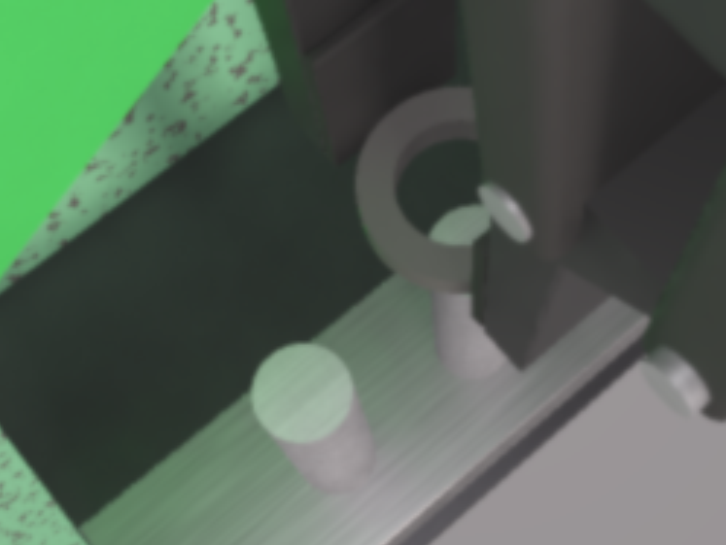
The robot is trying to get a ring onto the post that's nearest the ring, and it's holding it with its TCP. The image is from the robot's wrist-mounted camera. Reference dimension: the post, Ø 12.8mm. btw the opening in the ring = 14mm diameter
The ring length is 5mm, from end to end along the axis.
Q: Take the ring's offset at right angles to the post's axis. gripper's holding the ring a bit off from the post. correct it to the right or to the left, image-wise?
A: to the right

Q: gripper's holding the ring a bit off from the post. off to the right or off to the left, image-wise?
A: to the left

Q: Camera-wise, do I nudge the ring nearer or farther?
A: farther

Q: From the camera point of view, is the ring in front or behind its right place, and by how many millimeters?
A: In front, 4.7 mm

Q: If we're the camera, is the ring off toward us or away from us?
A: toward us
